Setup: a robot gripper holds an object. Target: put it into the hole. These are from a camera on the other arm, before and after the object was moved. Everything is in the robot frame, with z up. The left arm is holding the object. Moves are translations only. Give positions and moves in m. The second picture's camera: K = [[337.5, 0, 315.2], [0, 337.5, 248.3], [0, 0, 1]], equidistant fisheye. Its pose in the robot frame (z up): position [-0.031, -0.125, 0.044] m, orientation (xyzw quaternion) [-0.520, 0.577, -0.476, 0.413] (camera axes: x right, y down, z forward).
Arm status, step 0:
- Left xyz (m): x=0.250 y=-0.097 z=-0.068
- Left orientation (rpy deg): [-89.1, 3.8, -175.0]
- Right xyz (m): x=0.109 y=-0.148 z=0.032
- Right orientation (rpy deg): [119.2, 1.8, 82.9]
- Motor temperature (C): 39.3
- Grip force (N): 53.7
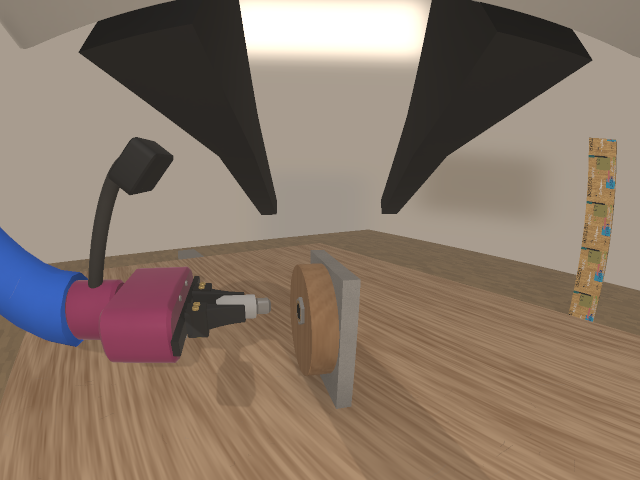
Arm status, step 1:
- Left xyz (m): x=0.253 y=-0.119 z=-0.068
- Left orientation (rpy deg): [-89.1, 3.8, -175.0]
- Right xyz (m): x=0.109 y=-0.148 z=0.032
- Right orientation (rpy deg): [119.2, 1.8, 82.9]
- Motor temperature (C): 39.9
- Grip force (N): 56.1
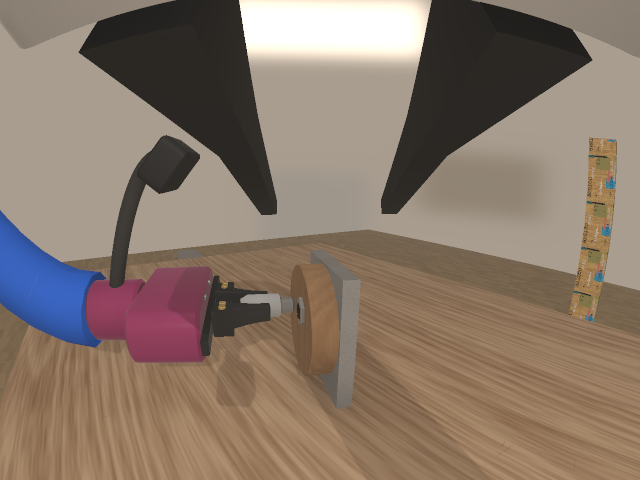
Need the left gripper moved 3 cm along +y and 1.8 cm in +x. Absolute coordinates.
x=0.271 y=-0.089 z=-0.068
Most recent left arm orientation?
[-89.1, 3.8, -175.0]
